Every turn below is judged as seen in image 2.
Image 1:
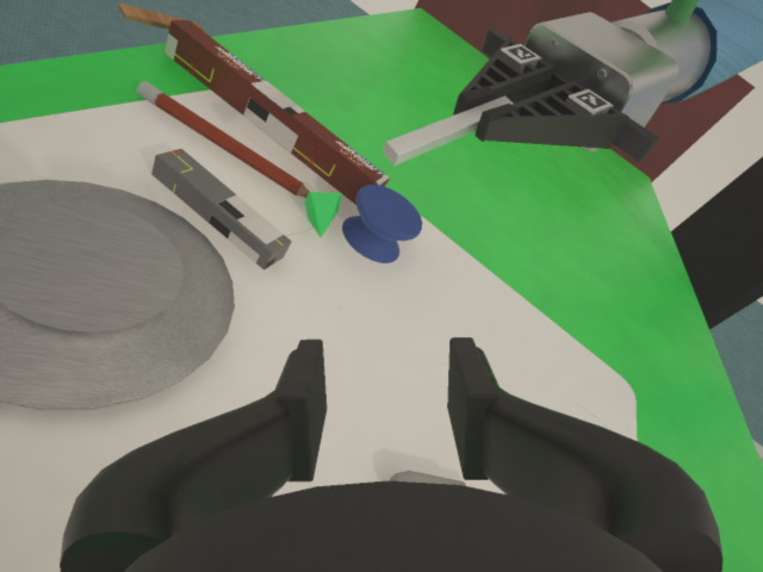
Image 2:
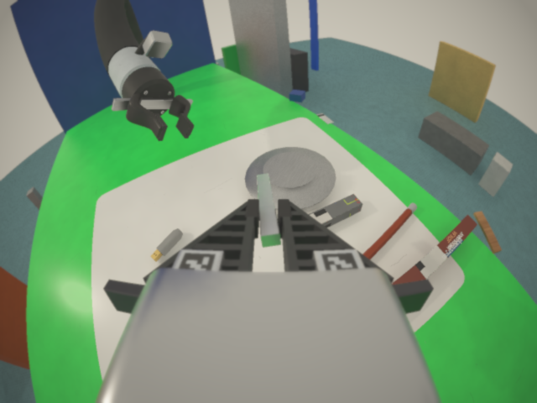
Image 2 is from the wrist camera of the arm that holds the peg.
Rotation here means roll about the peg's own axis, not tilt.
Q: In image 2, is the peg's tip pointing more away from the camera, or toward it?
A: away
